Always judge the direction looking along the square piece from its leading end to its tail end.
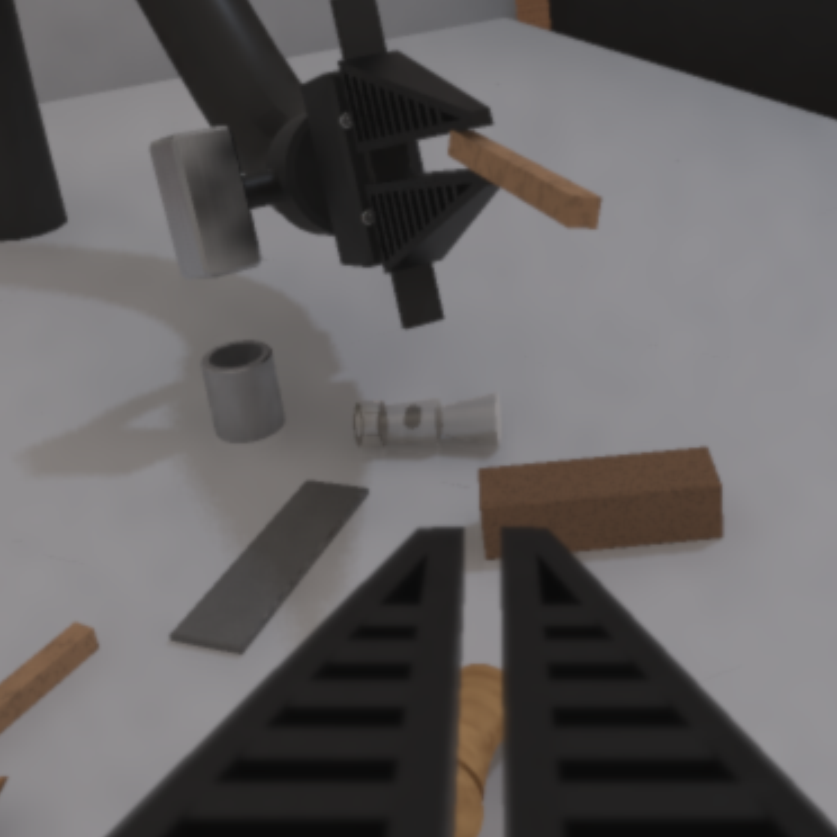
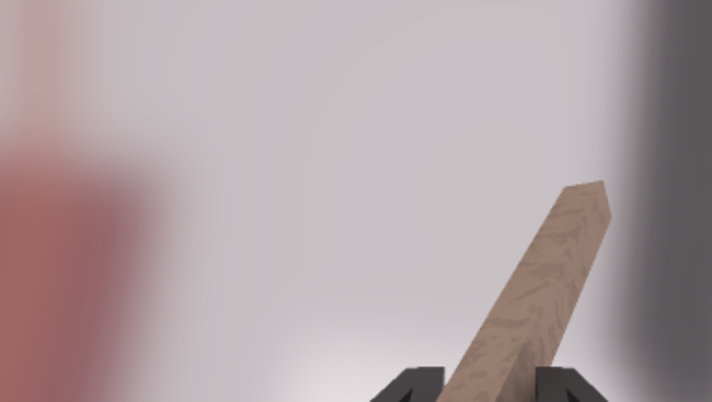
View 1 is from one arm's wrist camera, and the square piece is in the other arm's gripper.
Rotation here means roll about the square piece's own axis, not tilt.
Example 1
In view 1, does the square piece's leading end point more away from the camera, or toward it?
toward

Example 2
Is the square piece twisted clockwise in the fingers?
yes
